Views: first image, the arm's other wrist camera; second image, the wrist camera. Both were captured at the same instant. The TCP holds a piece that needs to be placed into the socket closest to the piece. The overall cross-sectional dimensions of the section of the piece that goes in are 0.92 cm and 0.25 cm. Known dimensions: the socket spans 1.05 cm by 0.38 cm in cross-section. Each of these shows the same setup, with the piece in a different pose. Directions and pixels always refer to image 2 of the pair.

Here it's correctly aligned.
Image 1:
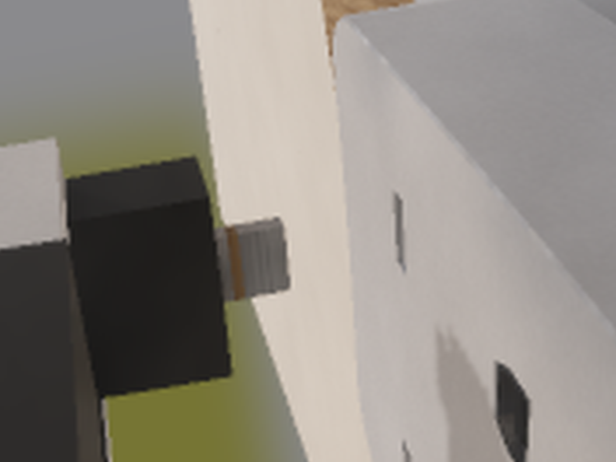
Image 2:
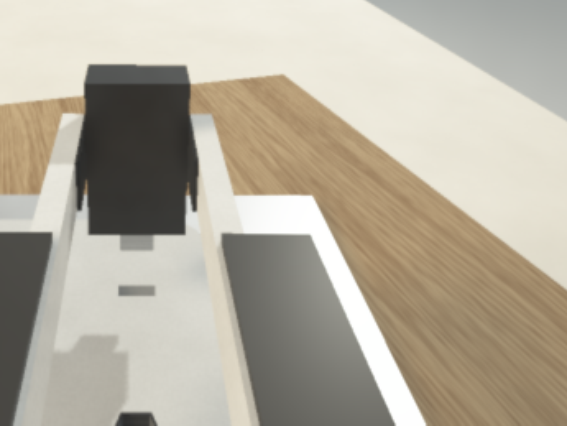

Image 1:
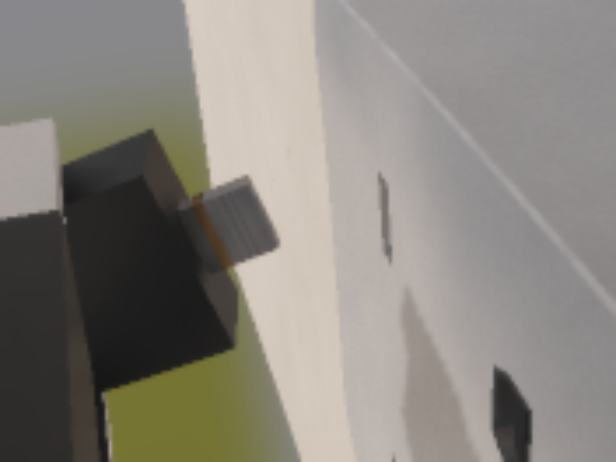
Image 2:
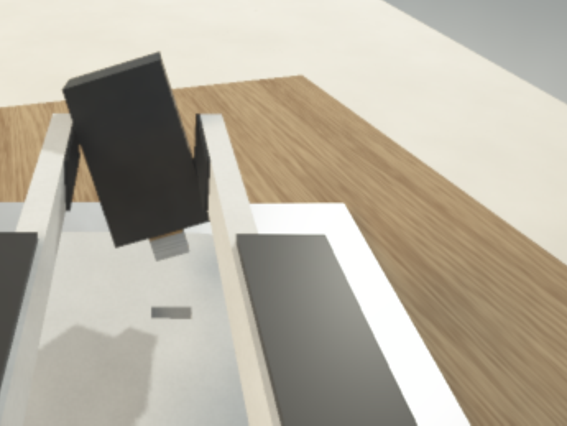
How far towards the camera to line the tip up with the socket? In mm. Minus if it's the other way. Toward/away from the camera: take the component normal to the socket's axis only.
6.4

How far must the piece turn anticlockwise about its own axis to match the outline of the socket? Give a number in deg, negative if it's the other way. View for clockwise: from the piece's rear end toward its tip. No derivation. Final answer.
0

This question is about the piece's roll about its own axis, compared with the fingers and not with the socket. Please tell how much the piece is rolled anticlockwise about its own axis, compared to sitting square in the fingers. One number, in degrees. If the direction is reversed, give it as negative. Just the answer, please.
-2

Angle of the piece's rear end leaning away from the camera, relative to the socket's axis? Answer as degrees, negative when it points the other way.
10

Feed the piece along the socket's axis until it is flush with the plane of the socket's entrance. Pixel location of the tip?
x=171, y=293
